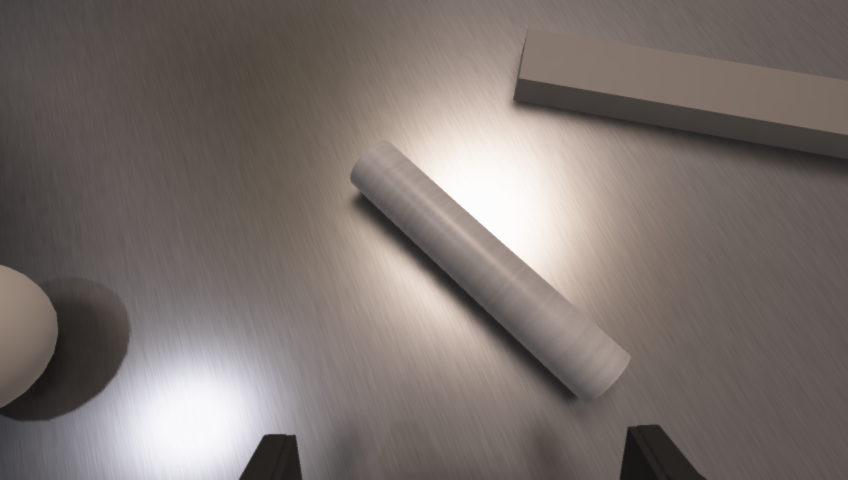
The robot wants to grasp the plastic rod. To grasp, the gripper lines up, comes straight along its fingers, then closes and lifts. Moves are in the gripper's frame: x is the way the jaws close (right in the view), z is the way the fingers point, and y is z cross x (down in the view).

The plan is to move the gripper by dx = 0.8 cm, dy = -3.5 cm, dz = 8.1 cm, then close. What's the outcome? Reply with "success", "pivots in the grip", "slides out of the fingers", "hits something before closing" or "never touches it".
slides out of the fingers

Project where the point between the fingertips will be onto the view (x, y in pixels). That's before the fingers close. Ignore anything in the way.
[465, 251]
